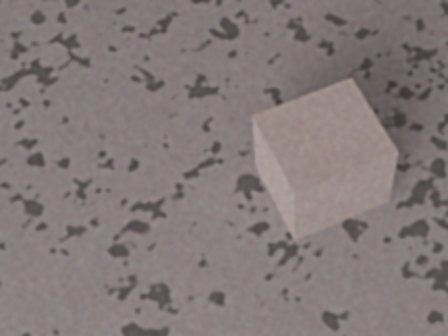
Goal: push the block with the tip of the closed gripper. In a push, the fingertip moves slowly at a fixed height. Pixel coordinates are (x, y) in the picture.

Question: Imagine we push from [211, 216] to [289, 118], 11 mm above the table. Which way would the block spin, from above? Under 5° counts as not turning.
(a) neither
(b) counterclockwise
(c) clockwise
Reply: c
